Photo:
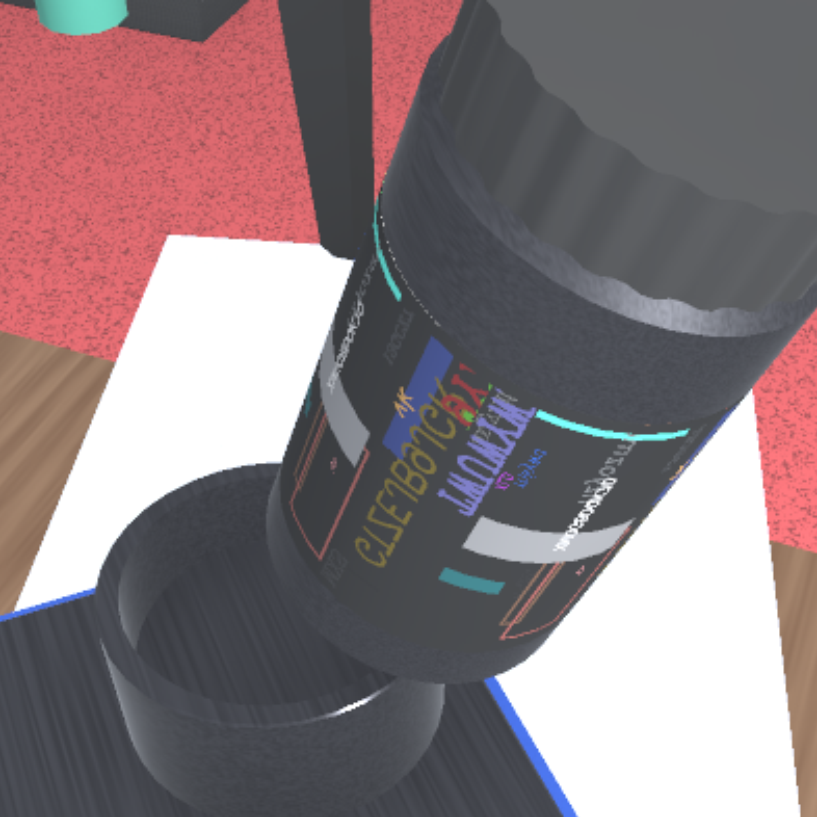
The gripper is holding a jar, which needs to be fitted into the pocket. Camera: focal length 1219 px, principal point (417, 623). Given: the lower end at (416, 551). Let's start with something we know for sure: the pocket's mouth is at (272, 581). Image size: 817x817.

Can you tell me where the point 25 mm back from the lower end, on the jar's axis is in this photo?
(472, 452)
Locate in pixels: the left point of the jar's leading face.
(276, 535)
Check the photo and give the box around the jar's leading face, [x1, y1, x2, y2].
[276, 436, 548, 677]
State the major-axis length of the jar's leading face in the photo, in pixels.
286
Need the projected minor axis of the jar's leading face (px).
223
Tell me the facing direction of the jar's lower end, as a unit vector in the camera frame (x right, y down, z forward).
[-0.31, 0.50, 0.81]
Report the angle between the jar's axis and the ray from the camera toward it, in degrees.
38.7
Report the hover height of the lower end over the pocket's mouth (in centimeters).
1.30
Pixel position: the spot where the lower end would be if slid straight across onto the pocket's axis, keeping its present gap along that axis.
(265, 526)
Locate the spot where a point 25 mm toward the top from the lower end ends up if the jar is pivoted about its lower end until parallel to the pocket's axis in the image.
(418, 428)
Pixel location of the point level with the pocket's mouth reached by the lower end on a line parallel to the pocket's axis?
(416, 605)
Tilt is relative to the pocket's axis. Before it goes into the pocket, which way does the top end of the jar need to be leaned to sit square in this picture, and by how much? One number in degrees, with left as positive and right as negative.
17.0°
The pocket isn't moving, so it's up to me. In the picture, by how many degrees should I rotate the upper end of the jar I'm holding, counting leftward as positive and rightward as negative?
17.0°
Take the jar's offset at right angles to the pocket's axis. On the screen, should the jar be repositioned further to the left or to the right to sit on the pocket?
It should be repositioned further to the left.
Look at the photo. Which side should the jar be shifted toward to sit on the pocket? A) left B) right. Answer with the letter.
A
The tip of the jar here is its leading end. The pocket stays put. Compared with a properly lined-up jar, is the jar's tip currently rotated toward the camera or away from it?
The tip is rotated 9.5° away from the camera.
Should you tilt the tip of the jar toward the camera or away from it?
toward
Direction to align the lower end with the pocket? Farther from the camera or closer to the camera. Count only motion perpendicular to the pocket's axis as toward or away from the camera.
Farther
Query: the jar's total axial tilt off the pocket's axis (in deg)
19.4
